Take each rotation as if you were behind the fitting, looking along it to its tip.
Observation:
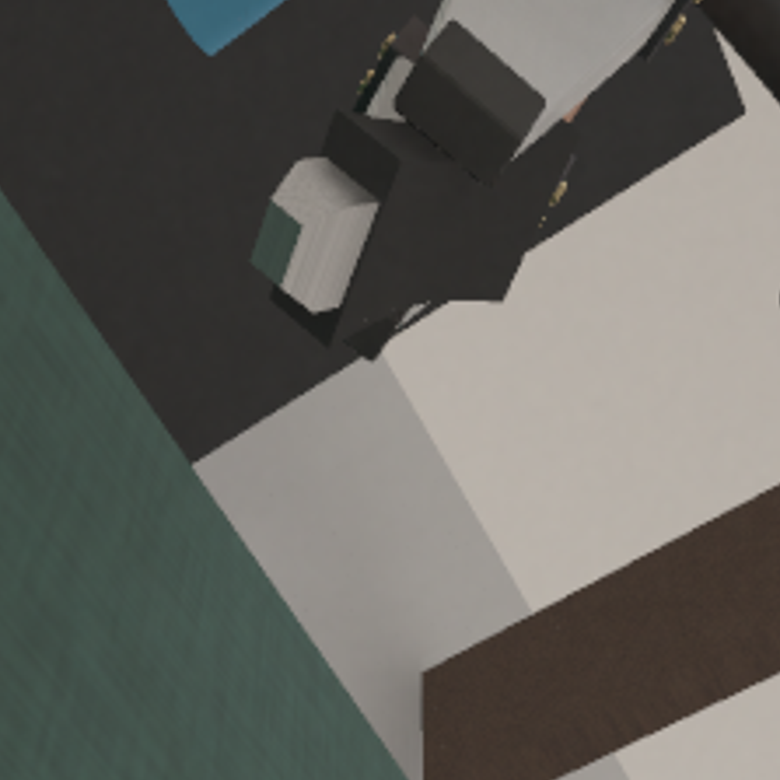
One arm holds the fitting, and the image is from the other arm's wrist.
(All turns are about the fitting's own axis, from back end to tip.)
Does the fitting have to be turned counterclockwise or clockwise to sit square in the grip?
counterclockwise
